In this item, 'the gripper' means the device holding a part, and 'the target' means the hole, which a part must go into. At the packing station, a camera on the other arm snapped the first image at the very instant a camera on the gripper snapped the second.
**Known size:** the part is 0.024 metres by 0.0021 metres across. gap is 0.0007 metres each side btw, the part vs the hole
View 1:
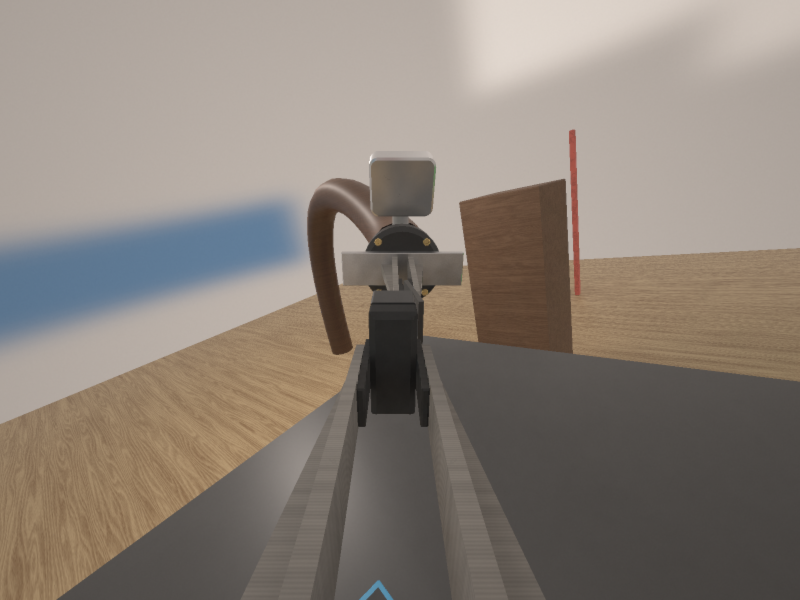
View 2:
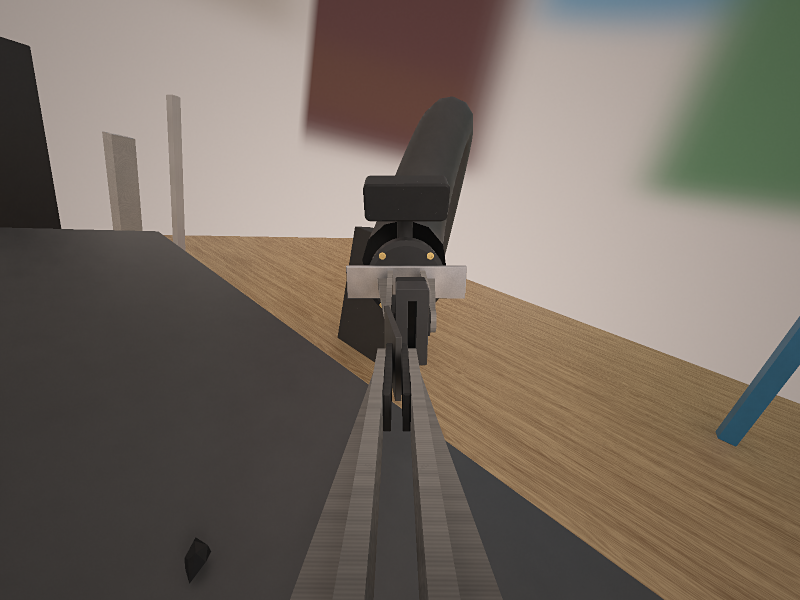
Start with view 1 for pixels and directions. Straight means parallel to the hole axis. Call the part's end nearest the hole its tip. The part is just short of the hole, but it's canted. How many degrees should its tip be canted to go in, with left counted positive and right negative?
+9°

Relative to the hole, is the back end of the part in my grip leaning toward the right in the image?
No

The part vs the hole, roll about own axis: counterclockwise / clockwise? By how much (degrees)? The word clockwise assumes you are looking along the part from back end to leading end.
0°

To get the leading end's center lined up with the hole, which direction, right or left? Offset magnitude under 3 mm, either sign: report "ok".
Left

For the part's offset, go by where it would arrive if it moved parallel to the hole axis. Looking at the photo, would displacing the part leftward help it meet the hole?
Yes

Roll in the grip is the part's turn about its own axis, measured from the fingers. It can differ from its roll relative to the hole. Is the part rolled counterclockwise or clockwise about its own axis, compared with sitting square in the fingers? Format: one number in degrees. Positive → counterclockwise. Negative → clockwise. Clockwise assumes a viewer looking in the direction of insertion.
0
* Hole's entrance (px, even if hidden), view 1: [393, 336]
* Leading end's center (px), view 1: [420, 330]
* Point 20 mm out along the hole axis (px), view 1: [393, 316]
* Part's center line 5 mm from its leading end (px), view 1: [417, 325]
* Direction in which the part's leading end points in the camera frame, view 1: [0.15, 0.33, -0.93]
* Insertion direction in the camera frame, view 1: [0.00, 0.33, -0.94]
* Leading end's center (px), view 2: [386, 332]
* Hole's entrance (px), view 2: [411, 329]
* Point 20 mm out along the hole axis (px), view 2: [414, 349]
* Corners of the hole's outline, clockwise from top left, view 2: [408, 301], [416, 301], [415, 355], [407, 355]
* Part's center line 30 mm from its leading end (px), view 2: [397, 367]
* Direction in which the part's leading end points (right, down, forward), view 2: [-0.14, -0.31, 0.94]
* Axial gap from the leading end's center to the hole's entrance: 0.4 cm
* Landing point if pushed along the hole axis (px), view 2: [387, 328]
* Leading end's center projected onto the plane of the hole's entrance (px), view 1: [421, 335]

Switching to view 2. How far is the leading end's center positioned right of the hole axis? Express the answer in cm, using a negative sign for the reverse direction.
-1.1
